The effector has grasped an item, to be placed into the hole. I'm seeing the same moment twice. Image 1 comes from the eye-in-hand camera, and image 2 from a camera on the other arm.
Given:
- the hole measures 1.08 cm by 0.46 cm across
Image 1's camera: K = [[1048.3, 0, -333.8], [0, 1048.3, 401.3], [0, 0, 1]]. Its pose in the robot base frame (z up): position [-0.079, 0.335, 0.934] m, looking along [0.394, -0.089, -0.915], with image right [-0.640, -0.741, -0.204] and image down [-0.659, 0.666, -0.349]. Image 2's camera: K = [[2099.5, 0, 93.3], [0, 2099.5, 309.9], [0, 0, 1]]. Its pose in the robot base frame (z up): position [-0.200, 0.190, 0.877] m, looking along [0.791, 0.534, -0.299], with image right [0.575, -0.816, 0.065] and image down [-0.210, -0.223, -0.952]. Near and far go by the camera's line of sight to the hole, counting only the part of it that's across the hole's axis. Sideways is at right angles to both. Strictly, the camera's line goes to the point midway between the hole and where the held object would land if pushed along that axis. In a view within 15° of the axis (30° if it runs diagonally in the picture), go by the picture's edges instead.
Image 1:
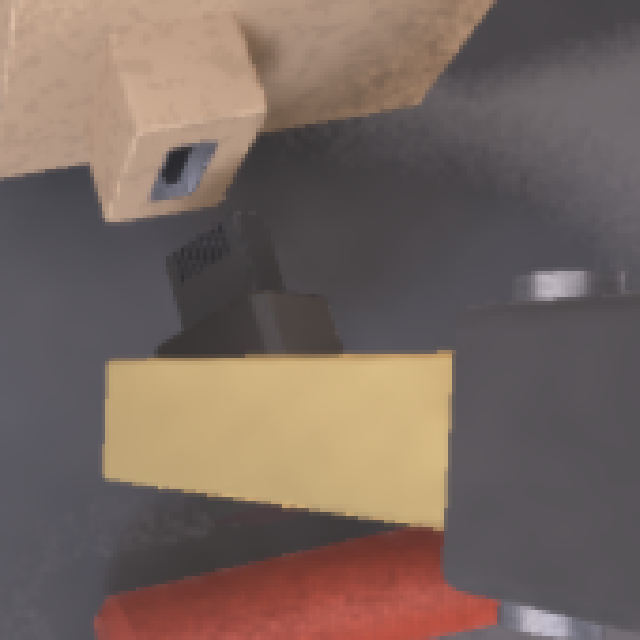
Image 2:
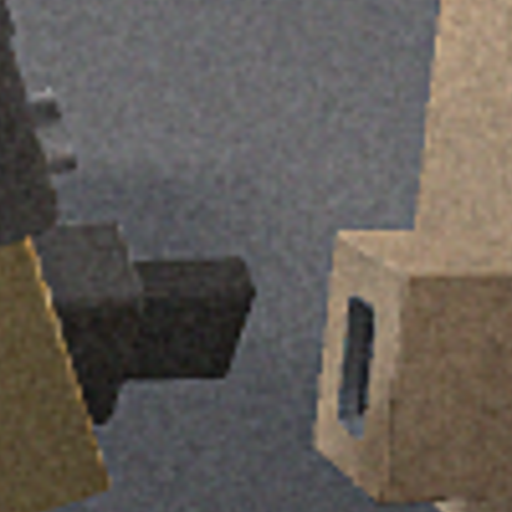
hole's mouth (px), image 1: (181, 171)
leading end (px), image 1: (211, 236)
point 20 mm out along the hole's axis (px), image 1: (229, 330)
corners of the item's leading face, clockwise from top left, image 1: (161, 258), (233, 209), (266, 213), (192, 261)
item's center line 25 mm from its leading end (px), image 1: (274, 461)
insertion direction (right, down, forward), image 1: [-0.08, -0.93, 0.37]
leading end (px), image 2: (235, 317)
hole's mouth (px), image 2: (356, 366)
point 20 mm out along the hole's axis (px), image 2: (125, 377)
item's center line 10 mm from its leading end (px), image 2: (115, 322)
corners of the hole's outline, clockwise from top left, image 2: (351, 294), (376, 312), (362, 438), (338, 418)
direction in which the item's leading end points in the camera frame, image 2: [0.95, -0.04, 0.30]
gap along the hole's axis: 10.9 mm
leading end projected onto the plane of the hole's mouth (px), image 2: (359, 312)
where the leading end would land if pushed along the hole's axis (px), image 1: (185, 151)
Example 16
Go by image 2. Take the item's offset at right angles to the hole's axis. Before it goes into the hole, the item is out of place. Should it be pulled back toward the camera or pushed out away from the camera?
Pushed out
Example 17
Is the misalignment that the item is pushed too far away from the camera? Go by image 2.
No
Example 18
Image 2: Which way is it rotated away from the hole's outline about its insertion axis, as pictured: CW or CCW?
CW
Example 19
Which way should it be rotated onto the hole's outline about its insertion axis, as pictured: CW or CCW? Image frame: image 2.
CCW
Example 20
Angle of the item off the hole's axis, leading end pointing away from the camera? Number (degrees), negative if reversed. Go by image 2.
-1
